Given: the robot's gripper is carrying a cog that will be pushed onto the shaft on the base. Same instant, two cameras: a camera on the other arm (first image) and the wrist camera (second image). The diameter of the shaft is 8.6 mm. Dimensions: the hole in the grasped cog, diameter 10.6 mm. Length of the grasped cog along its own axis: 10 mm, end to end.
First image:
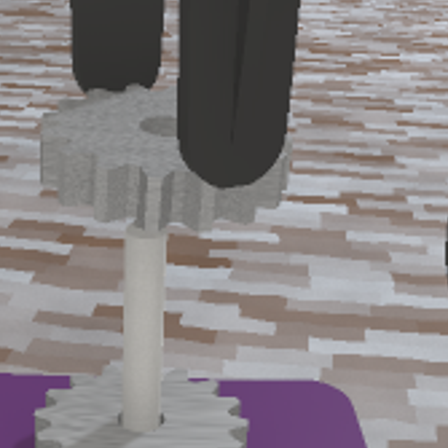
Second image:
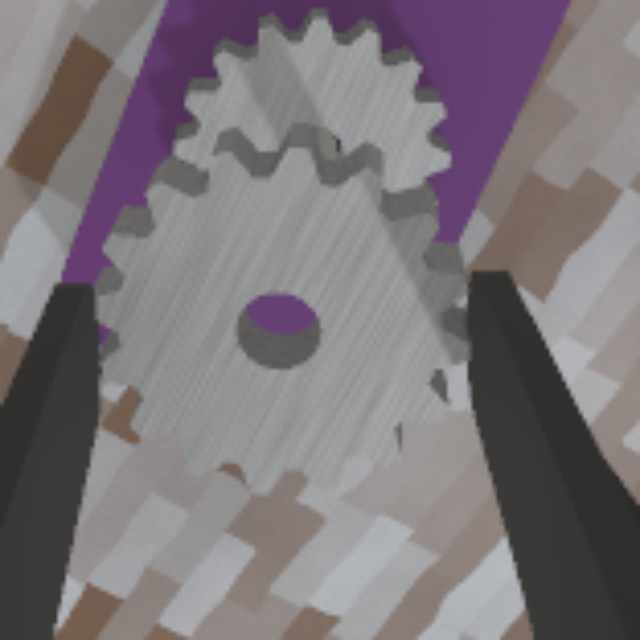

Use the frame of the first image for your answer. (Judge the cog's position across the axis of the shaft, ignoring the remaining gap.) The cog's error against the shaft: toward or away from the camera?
Toward
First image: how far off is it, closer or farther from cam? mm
closer, 5.2 mm
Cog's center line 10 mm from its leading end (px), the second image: (278, 330)
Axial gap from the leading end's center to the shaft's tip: 12.6 mm
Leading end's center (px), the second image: (283, 298)
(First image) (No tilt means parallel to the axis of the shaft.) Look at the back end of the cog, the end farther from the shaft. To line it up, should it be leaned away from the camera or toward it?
Away
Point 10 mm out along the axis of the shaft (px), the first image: (147, 177)
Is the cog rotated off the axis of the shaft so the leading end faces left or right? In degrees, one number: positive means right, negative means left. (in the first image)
-2
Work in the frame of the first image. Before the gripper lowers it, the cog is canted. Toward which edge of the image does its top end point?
Right
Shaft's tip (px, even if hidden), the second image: (324, 258)
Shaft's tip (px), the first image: (146, 223)
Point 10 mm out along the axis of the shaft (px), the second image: (327, 285)
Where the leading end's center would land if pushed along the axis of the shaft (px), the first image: (161, 234)
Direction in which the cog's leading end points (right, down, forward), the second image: [0.08, -0.30, 0.95]
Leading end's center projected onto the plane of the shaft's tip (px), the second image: (282, 262)
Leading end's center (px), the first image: (163, 175)
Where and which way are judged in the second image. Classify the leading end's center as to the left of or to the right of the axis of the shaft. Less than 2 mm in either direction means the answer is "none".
Left
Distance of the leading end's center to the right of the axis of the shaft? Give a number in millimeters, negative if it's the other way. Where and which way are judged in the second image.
-6.0
